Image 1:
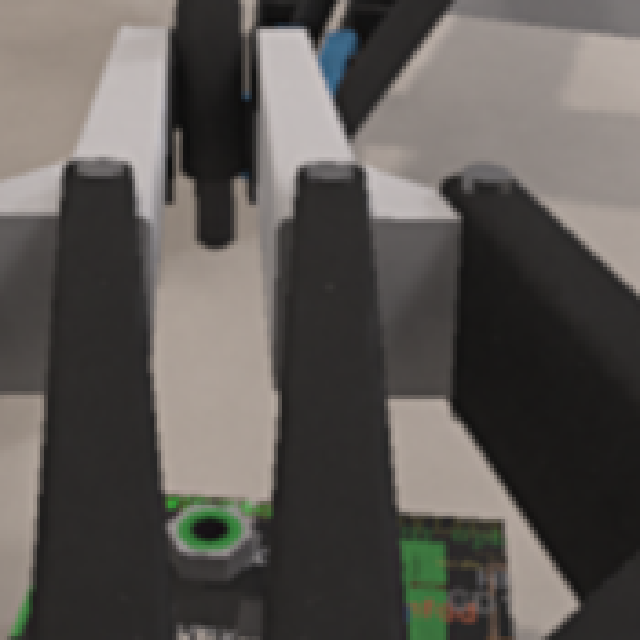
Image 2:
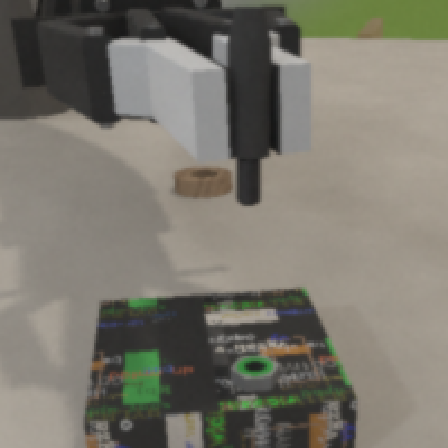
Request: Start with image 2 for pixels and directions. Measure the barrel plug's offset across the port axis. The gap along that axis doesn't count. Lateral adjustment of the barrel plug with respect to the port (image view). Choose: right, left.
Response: Right
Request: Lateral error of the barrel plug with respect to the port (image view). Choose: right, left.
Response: Left
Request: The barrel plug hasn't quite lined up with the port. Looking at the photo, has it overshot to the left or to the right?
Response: It has overshot to the left.
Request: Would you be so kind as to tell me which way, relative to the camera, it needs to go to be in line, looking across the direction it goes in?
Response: Away from the camera
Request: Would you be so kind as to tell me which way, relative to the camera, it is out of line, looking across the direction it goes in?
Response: Toward the camera
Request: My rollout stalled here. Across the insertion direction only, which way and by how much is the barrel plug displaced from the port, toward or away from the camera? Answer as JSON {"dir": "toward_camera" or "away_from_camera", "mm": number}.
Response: {"dir": "toward_camera", "mm": 1.4}
